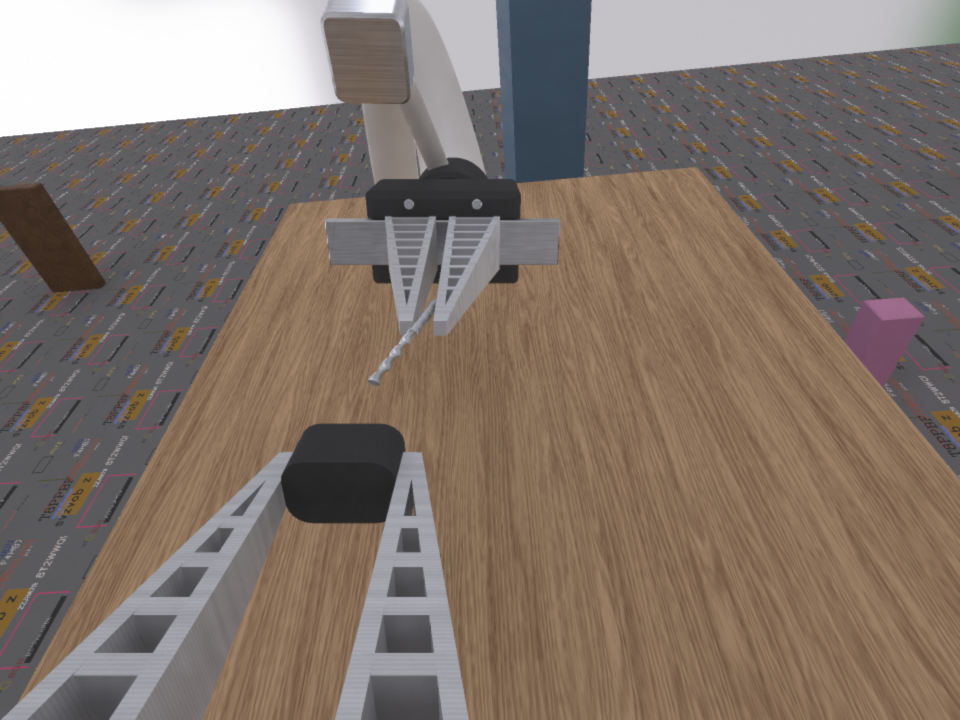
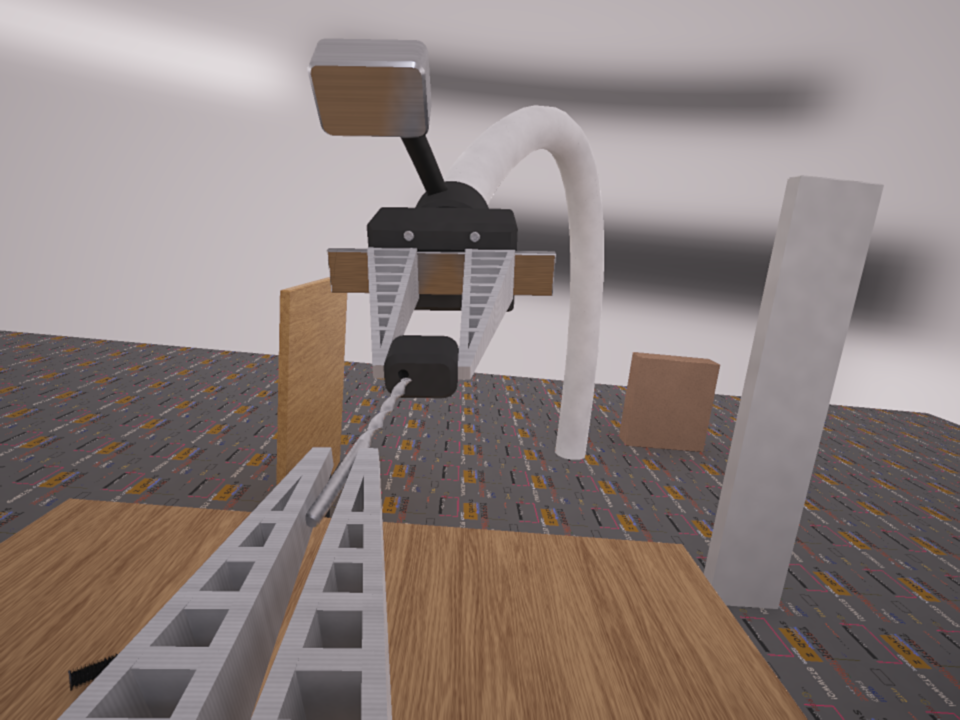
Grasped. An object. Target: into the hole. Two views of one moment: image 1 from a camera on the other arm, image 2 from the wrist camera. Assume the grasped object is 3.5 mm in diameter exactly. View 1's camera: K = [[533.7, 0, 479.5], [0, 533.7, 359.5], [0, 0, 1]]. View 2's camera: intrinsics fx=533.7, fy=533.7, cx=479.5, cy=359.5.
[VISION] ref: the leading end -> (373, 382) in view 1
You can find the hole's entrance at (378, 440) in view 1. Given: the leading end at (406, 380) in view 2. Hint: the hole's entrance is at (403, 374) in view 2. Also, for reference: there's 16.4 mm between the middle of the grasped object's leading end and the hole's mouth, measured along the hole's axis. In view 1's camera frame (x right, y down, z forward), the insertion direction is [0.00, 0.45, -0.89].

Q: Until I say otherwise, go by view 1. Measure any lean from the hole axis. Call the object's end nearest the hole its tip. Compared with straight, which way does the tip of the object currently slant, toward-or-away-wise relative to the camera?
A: Away from the camera
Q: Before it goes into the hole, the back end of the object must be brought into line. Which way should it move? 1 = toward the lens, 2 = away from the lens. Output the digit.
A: 2
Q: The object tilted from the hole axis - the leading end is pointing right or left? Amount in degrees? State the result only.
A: 11° left
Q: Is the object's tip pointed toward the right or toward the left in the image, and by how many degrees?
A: Toward the left, 11°
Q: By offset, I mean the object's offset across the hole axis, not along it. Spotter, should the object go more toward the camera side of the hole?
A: No
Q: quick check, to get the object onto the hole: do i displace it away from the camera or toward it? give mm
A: away from the camera, 5 mm
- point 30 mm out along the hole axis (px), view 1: (395, 380)
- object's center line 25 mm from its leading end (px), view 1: (404, 343)
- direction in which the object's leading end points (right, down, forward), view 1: [-0.20, 0.45, -0.87]
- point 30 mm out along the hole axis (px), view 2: (389, 425)
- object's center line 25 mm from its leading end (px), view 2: (375, 426)
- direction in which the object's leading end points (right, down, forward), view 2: [0.20, -0.44, 0.87]
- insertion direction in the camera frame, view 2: [0.00, -0.46, 0.89]
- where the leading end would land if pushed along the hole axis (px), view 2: (412, 355)
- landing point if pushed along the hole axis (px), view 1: (361, 416)
